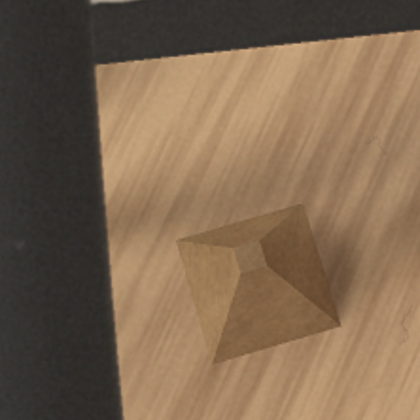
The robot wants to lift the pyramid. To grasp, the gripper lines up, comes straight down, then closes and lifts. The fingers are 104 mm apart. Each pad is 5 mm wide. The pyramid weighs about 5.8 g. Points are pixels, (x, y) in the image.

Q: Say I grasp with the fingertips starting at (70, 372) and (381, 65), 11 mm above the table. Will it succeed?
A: No.
